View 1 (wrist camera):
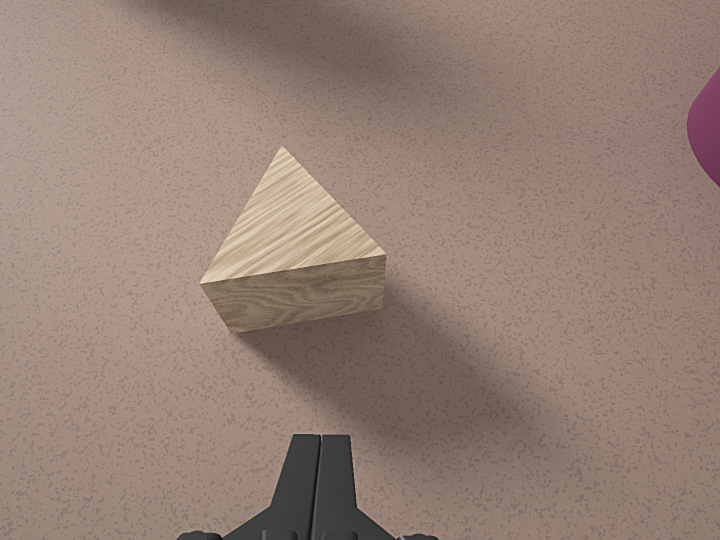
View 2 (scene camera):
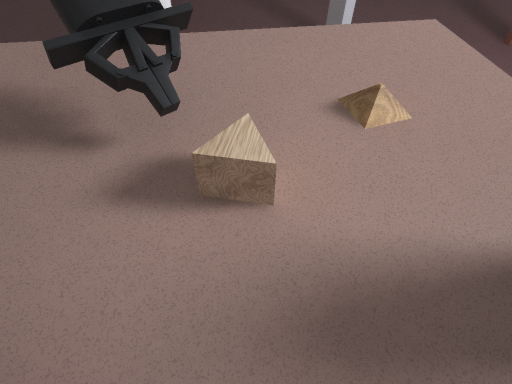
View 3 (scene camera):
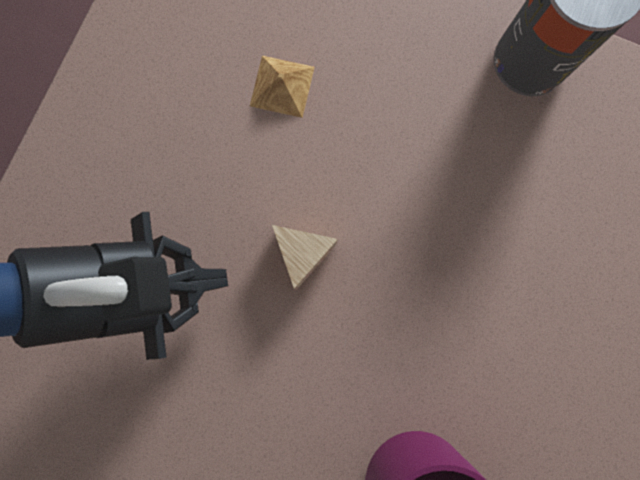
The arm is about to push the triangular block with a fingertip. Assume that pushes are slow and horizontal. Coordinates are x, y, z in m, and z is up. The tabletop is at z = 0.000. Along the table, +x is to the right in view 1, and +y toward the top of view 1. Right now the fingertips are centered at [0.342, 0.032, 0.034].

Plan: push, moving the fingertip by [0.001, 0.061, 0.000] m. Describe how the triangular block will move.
It slides, and turns counterclockwise by about 20° (seen from above).
